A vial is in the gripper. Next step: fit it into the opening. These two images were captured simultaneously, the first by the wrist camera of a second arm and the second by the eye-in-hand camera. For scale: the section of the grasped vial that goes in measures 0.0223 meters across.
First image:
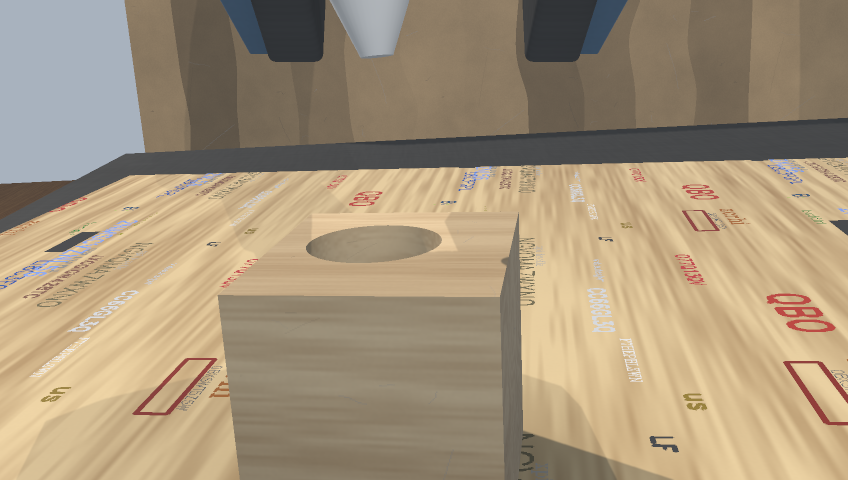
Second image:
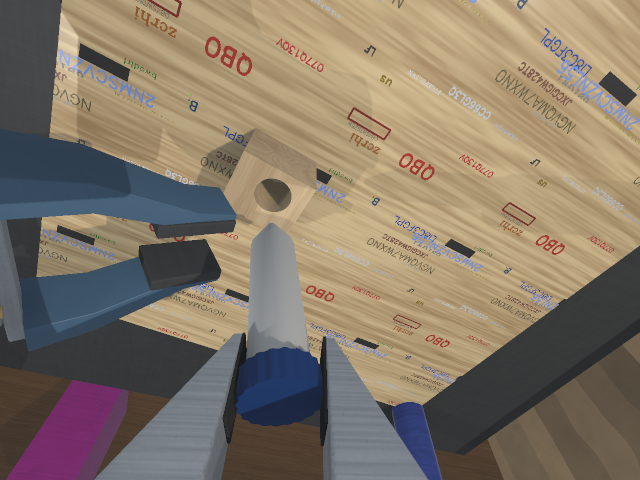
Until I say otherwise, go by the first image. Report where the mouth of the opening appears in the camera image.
x=374, y=242

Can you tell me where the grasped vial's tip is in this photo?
x=377, y=56

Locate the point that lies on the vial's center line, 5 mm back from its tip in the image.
x=373, y=26

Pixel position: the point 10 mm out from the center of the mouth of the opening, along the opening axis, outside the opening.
x=370, y=187

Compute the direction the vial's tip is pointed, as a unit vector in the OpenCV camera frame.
[0.10, 0.99, 0.14]

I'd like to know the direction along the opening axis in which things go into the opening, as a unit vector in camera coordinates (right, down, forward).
[0.05, 0.96, 0.27]

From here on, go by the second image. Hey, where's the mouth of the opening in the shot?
x=272, y=195

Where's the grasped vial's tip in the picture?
x=271, y=227

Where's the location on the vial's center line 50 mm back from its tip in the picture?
x=274, y=286

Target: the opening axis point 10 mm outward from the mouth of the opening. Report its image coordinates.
x=271, y=203

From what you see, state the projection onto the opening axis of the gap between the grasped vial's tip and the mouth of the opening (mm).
31.9 mm

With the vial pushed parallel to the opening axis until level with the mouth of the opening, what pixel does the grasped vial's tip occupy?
x=277, y=200

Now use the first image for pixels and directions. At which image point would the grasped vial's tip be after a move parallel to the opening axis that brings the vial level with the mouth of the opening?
x=388, y=236

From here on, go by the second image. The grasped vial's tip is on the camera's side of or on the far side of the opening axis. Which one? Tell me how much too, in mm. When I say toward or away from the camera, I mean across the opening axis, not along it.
far side, 2.7 mm

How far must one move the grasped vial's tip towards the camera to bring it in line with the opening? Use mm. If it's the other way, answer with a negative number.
2.7

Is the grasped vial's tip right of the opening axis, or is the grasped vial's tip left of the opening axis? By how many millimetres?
right, 3.4 mm

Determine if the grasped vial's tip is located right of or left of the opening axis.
right

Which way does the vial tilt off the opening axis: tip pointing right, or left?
left

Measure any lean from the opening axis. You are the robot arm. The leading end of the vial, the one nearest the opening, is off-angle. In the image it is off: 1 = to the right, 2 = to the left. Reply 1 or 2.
2
